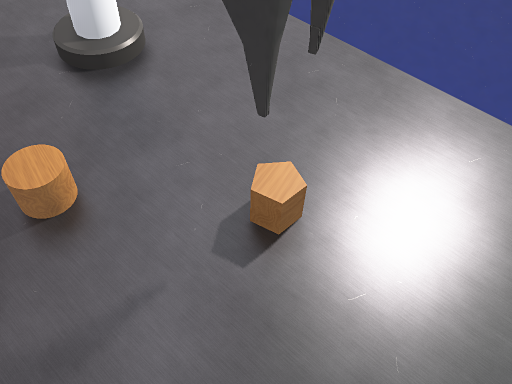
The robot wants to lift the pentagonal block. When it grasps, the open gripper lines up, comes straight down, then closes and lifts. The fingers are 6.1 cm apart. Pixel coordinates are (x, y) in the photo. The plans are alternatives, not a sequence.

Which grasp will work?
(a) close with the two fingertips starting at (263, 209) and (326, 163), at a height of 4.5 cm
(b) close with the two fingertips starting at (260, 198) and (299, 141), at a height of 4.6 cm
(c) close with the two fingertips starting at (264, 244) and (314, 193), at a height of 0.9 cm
(c)

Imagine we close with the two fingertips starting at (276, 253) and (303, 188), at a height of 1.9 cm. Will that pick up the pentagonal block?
No

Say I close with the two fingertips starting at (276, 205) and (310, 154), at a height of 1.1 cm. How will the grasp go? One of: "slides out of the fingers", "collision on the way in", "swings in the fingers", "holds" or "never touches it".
collision on the way in

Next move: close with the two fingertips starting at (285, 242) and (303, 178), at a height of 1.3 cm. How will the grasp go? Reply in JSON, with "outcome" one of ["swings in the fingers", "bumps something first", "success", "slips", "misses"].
{"outcome": "slips"}

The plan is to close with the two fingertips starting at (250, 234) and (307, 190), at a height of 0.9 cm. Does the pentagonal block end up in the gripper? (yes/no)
yes

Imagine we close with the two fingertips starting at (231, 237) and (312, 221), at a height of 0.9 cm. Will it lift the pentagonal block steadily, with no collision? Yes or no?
No

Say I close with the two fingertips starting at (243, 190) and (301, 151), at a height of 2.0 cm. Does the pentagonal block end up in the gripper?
No
